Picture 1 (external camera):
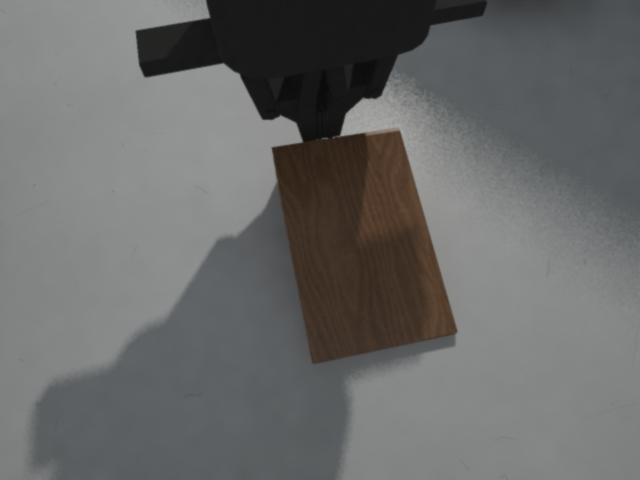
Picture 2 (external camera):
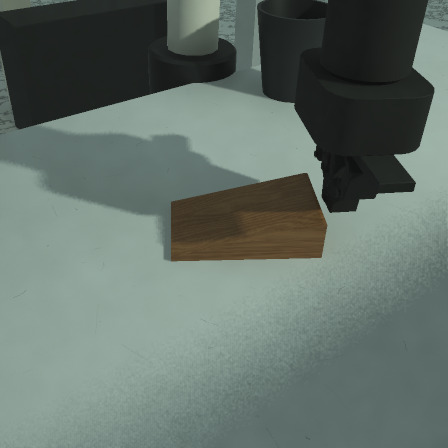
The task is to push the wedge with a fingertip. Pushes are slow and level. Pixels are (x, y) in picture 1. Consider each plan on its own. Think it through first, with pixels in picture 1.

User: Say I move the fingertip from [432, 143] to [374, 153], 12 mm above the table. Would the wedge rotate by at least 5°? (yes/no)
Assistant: Center of mass: [351, 218]
Looking along the push, its line passes 30 mm right of the center of mass.
Pushing on the right turns it counterclockwise.
Answer: yes

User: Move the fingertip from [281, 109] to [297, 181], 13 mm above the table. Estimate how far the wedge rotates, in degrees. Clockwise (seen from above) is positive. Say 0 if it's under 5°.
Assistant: Center of mass: [351, 218]
Looking along the push, its line passes 20 mm right of the center of mass.
Pushing on the right turns it counterclockwise.
Answer: -9

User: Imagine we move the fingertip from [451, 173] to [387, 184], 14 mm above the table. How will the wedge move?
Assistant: Center of mass: [351, 218]
Looking along the push, its line passes 10 mm right of the center of mass.
Pushing on the right turns it counterclockwise.
Answer: It slides, and turns counterclockwise by about 15° (seen from above).

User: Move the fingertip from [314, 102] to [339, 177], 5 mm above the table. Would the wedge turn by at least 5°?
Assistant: Center of mass: [351, 218]
Looking along the push, its line passes 1 mm left of the center of mass.
That leaves almost no lever to turn it.
Answer: No

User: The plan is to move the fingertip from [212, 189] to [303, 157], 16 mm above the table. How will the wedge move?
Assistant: Center of mass: [351, 218]
Looking along the push, its line passes 34 mm left of the center of mass.
Pushing on the left turns it clockwise.
Answer: It slides, and turns clockwise by about 20° (seen from above).

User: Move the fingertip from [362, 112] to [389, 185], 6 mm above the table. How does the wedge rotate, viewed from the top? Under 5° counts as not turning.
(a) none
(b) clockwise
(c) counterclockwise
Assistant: Center of mass: [351, 218]
Looking along the push, its line passes 22 mm left of the center of mass.
Pushing on the left turns it clockwise.
Answer: b

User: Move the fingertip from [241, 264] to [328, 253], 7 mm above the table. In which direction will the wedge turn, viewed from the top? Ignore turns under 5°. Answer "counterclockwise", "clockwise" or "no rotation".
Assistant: Center of mass: [351, 218]
Looking along the push, its line passes 15 mm right of the center of mass.
Pushing on the right turns it counterclockwise.
Answer: counterclockwise
